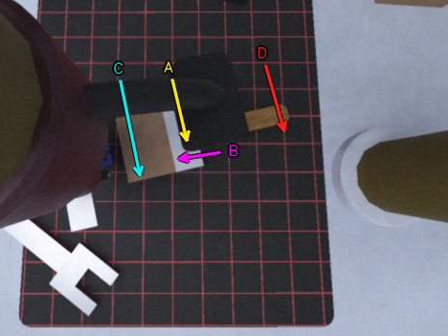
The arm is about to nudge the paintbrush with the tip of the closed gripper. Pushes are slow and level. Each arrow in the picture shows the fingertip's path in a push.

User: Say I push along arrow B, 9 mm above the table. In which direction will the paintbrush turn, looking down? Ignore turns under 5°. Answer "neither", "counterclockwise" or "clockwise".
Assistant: clockwise
